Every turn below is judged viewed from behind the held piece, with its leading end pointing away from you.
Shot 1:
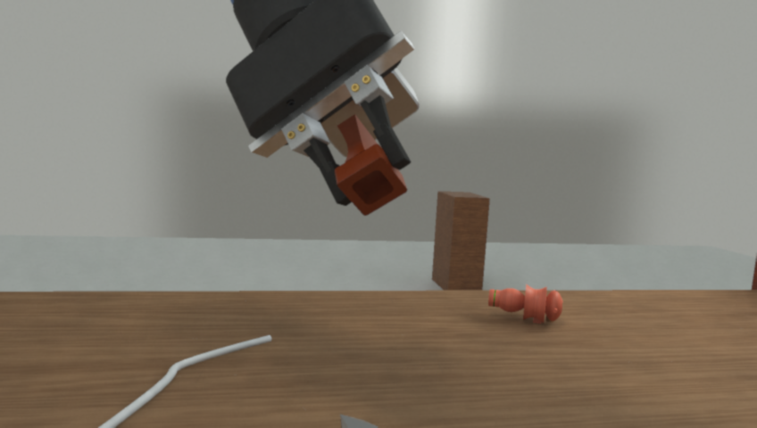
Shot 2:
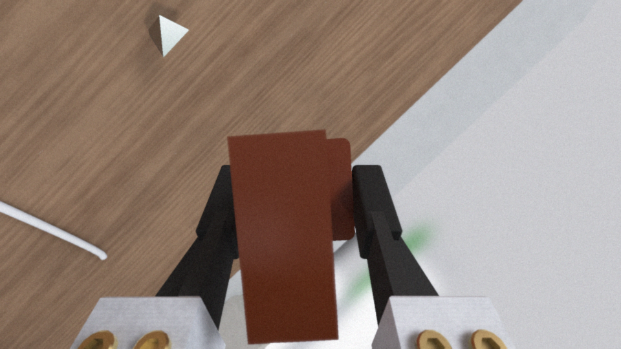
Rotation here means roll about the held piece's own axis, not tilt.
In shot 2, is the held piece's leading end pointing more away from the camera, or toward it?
Away
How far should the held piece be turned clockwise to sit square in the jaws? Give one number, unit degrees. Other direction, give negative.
4
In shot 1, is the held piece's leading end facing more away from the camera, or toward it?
Toward
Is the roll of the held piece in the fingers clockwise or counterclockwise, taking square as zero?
Counterclockwise
